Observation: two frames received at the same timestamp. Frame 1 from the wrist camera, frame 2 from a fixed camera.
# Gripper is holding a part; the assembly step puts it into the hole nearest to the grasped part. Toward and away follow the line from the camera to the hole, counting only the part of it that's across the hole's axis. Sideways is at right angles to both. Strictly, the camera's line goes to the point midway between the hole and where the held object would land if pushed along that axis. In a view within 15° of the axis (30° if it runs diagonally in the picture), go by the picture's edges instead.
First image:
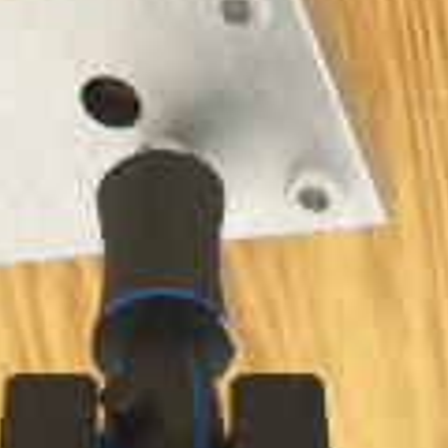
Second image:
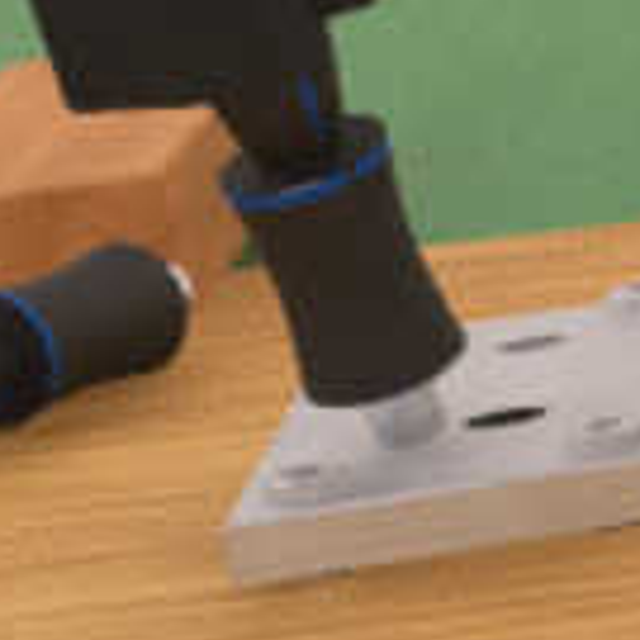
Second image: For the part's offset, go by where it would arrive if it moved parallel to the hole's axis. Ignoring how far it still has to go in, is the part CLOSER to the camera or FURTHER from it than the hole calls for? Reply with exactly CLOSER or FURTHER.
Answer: CLOSER
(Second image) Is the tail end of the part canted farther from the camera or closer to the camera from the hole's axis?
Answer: closer
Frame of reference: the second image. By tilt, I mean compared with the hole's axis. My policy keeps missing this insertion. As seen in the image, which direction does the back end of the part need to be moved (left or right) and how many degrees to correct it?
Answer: Right, 10 degrees
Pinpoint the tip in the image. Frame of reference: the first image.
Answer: [160, 158]
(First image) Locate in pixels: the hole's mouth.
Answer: [111, 102]
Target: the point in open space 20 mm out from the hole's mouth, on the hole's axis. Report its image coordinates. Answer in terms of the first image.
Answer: [40, 230]
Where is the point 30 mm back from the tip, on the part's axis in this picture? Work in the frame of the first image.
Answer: [163, 389]
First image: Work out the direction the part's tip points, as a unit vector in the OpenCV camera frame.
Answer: [-0.01, -0.52, 0.86]
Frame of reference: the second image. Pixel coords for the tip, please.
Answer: [411, 428]
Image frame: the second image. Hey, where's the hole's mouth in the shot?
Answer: [505, 417]
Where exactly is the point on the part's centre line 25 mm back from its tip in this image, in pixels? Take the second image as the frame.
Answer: [303, 157]
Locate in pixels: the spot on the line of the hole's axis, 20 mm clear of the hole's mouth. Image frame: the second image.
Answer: [464, 175]
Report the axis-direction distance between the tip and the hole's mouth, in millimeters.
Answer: 0.9 mm
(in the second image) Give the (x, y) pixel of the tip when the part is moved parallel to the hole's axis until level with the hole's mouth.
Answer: [413, 440]
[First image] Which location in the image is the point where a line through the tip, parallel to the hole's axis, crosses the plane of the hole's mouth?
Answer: [163, 152]
